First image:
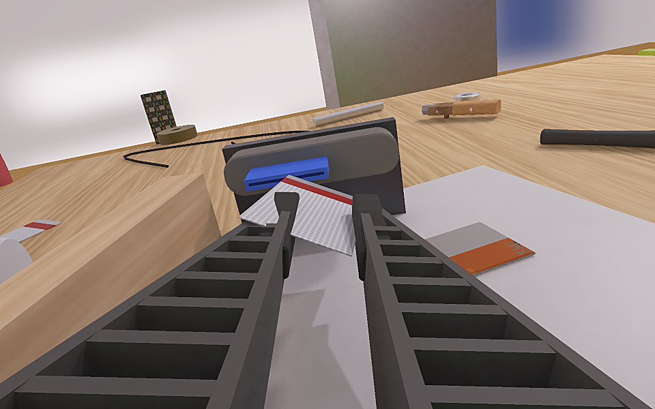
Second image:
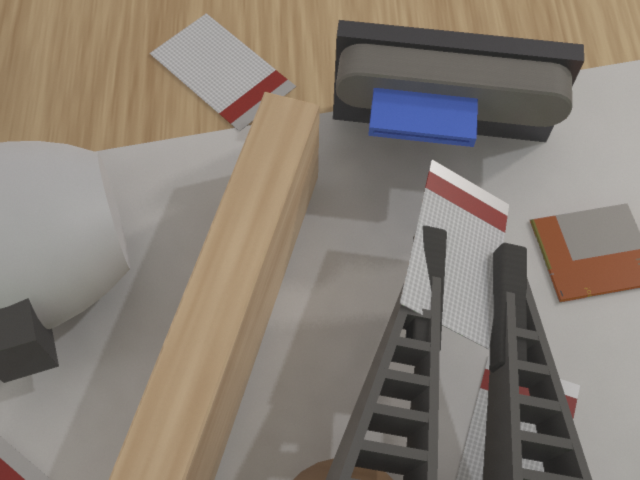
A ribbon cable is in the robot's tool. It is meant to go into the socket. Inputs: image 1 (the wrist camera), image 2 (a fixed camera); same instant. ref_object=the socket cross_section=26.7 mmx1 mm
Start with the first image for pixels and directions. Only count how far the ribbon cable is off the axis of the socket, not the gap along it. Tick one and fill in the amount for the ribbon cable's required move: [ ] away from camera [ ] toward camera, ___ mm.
Away from camera, 3.6 mm
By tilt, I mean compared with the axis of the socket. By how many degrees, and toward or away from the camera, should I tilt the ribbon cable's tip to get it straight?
5.2 degrees, toward the camera.
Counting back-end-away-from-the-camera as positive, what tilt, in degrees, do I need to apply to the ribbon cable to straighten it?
5.2 degrees
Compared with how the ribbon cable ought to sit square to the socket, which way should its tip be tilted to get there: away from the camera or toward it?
Toward it
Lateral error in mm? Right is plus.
13.9 mm
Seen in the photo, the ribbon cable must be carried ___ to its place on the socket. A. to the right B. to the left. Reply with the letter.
B
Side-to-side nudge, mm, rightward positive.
-13.9 mm
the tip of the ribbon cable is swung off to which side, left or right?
right
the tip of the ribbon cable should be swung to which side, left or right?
left
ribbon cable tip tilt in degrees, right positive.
9.3
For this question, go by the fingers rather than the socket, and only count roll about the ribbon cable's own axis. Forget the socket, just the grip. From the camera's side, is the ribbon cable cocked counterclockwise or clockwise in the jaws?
clockwise
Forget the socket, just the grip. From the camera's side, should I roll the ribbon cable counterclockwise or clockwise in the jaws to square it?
counterclockwise
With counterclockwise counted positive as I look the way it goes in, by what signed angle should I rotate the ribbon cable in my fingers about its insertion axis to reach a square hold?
15.5°
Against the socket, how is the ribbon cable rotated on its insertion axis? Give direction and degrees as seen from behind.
Clockwise 26.3°
